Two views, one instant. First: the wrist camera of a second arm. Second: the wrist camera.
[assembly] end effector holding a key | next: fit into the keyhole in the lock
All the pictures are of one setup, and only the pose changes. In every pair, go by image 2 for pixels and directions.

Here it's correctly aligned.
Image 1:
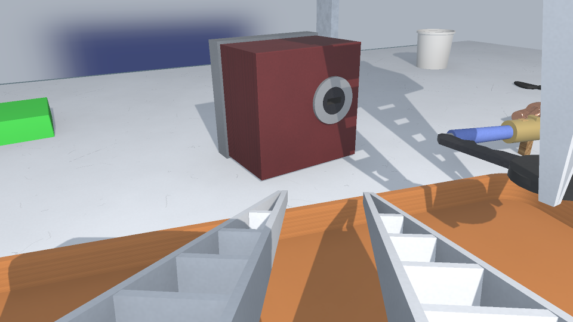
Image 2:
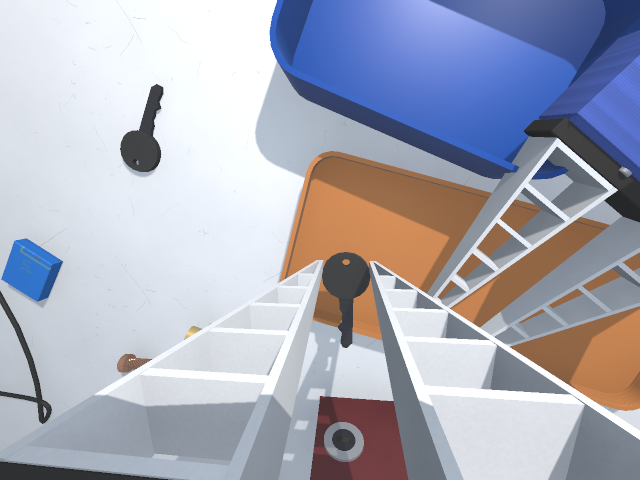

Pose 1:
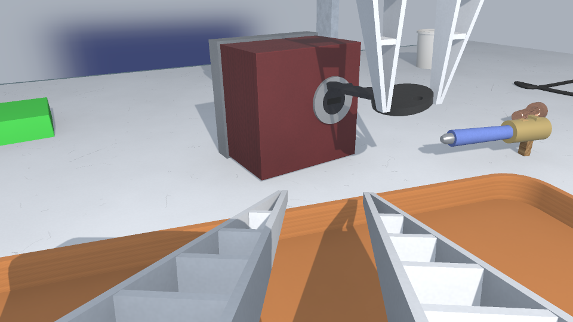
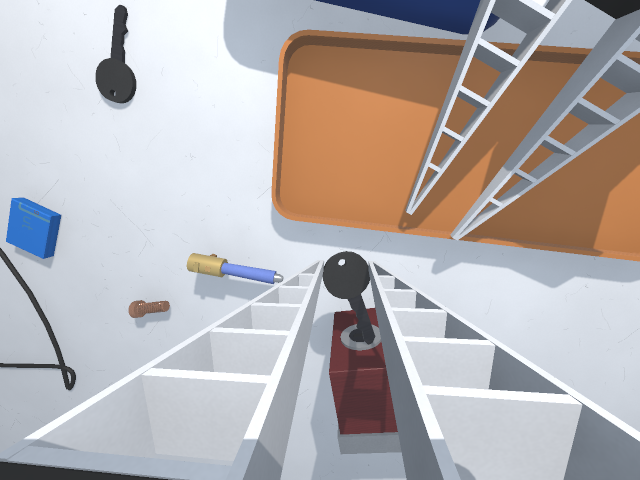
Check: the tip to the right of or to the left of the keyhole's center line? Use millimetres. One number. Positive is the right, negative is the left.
4

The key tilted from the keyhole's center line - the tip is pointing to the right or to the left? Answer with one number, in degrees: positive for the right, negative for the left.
10

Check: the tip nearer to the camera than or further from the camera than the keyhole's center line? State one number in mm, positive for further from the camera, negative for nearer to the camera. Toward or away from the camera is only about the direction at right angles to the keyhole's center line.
-9

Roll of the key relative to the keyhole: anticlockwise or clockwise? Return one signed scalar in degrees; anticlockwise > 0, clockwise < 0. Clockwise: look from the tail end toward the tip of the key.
12

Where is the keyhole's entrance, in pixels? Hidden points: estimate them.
(361, 334)

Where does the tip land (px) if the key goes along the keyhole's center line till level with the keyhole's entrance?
(369, 343)
